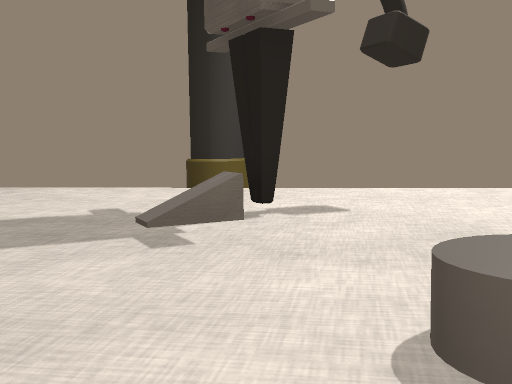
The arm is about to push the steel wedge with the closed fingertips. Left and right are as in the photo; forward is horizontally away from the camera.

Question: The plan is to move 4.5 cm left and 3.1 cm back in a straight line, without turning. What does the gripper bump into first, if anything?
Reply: The steel wedge
